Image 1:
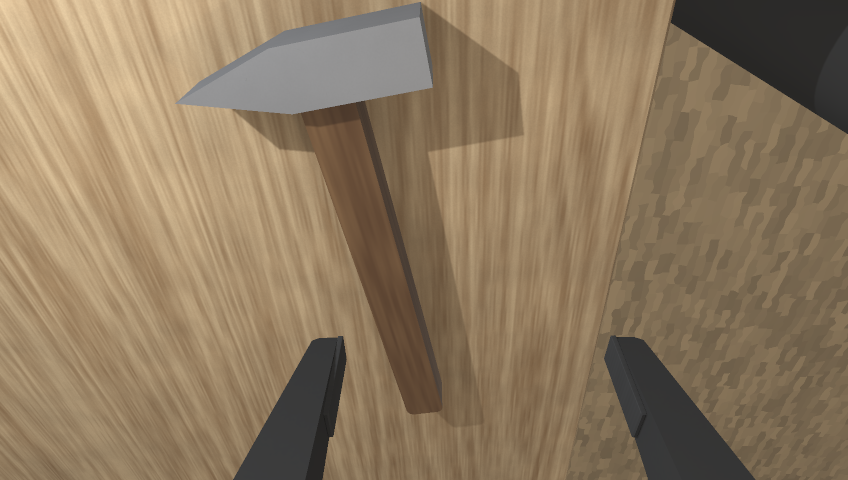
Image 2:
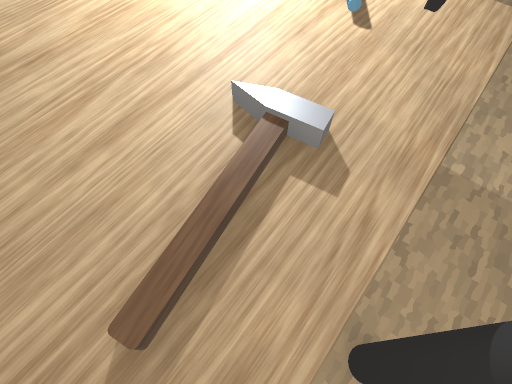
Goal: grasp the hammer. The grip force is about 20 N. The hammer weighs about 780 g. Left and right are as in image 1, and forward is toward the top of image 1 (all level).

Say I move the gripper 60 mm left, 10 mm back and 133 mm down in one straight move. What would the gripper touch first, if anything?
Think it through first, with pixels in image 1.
Path of the gripper's tip: (475, 346) to (324, 142)
Height above the table: 175 mm to 42 mm
Nothing is in the way.
Answer: Nothing

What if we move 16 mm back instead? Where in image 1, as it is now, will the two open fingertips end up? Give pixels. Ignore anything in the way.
(350, 390) and (593, 390)

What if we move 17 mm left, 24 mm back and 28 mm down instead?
(311, 333) and (510, 332)

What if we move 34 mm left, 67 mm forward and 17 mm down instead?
(145, 32) and (474, 28)

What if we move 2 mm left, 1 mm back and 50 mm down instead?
(360, 230) and (555, 229)

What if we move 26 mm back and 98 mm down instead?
(382, 213) and (528, 212)

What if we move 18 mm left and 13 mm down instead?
(283, 309) and (523, 308)

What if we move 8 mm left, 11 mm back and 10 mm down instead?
(325, 345) and (557, 344)
